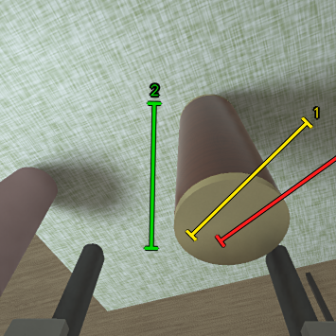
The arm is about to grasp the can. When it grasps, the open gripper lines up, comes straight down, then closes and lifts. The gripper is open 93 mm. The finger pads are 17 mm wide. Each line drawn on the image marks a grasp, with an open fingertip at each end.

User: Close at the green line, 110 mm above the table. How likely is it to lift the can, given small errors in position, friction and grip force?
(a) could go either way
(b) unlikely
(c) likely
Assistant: b
